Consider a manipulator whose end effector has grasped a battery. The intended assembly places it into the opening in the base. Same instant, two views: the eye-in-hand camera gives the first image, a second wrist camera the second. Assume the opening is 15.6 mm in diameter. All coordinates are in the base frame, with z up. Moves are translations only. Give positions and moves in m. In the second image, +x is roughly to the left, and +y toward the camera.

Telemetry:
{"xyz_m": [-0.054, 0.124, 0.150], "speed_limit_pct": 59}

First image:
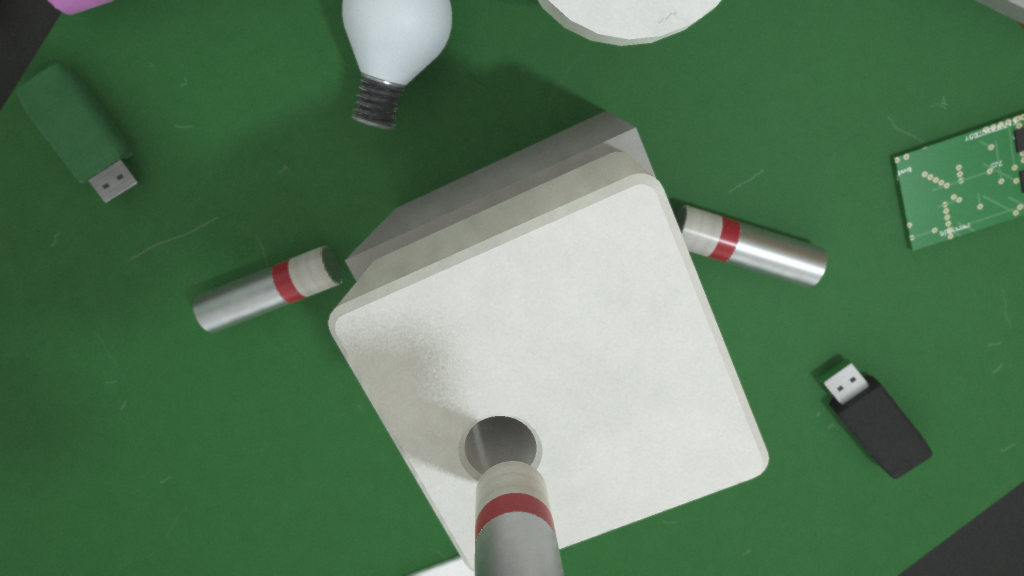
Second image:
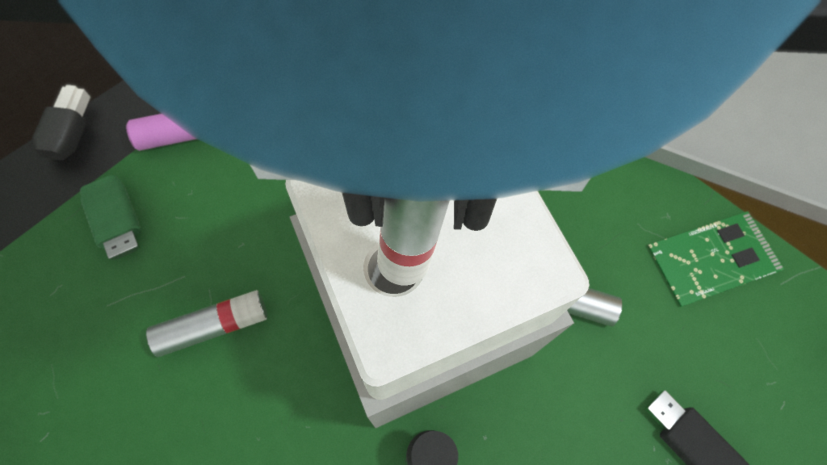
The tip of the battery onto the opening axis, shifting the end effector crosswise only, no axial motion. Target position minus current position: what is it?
[0.003, -0.002, 0.000]
